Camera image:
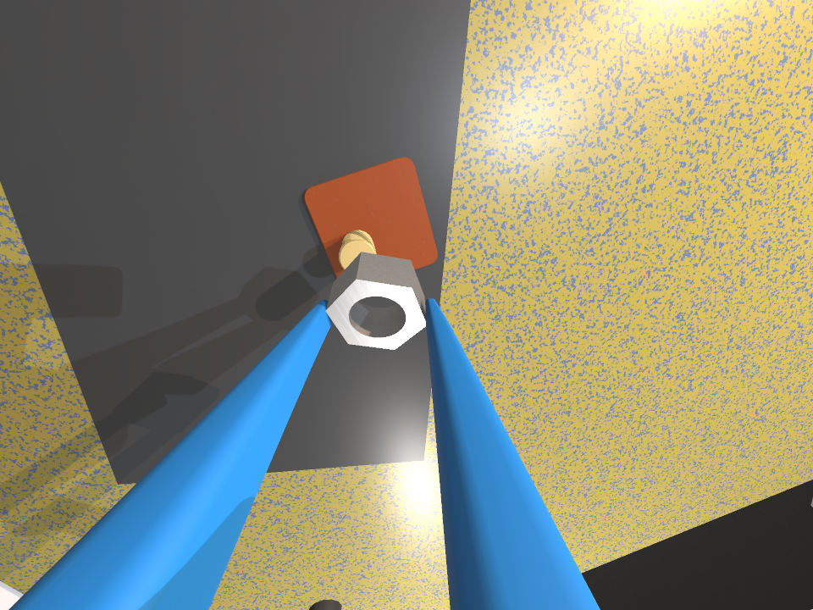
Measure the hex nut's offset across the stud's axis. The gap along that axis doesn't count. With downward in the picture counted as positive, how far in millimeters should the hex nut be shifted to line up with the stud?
-4 mm

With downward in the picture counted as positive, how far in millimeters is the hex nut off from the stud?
+4 mm

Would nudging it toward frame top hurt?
No

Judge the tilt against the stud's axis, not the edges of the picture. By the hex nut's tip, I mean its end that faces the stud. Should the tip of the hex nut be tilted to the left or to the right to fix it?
The tip should be tilted to the left.

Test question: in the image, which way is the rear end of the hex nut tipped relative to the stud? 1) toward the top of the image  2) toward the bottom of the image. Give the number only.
2

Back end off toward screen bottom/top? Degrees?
Toward screen bottom, 20°

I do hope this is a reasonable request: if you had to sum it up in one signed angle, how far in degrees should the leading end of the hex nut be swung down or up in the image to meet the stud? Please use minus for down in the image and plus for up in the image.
-20°

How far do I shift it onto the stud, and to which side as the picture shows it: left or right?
11 mm to the left
